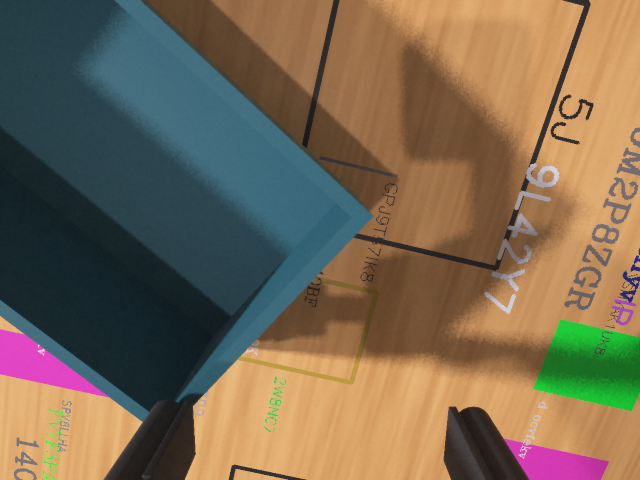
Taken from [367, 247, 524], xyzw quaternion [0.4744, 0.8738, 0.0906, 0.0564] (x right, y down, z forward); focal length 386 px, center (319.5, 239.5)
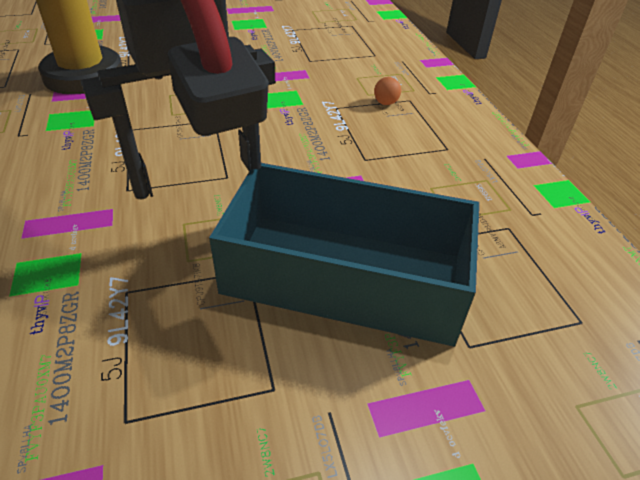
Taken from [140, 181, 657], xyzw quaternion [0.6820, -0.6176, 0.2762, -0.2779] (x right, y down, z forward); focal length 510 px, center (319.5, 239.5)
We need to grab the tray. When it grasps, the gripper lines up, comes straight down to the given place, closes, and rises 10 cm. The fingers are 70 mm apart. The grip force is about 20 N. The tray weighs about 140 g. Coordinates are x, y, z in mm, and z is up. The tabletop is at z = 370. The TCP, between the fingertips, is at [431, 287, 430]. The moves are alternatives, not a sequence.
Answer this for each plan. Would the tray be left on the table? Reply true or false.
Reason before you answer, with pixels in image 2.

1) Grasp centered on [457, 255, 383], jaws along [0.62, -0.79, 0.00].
Open fingertips: [213, 222] and [288, 194]
Their height above the table: 13 mm
Way in: clear.
The fingers overlap it by 44 mm from their tips.
They meet a corner or a slope.
That's too steep for friction to hold.
Answer: true

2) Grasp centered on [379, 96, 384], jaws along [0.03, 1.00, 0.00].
Open fingertips: [406, 290] and [507, 301]
Their height above the table: 14 mm
Way in: clear.
The fingers overlap it by 43 mm from their tips.
Width at the pads: 6 mm
Once gripped, the pads press on it head-on.
Weight: about 140 g
Center of mass: [347, 254], 84 mm horizontally from the middle of where it's gripped
The pads can hold that.
Answer: false

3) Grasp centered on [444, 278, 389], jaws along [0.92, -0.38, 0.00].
Open fingertips: [193, 235] and [244, 186]
Their height above the table: 19 mm
Way in: clear.
Between the pads: nothing. They close 10 mm to the side of it.
Answer: true
